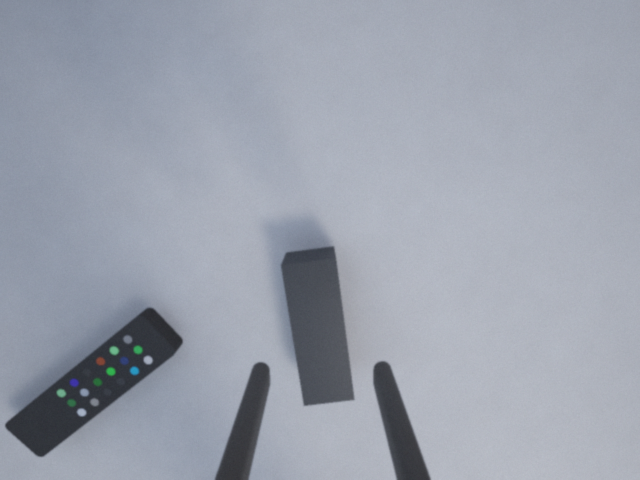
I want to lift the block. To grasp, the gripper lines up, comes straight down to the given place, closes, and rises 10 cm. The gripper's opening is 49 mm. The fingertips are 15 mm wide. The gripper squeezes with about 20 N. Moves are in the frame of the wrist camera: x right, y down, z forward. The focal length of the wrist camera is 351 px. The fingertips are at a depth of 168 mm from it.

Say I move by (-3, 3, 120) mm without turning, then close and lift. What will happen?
It's held firmly, and lifts cleanly.

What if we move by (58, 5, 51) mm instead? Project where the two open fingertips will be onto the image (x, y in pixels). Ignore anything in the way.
(374, 351) and (452, 351)

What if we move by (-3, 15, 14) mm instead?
(268, 392) and (362, 392)
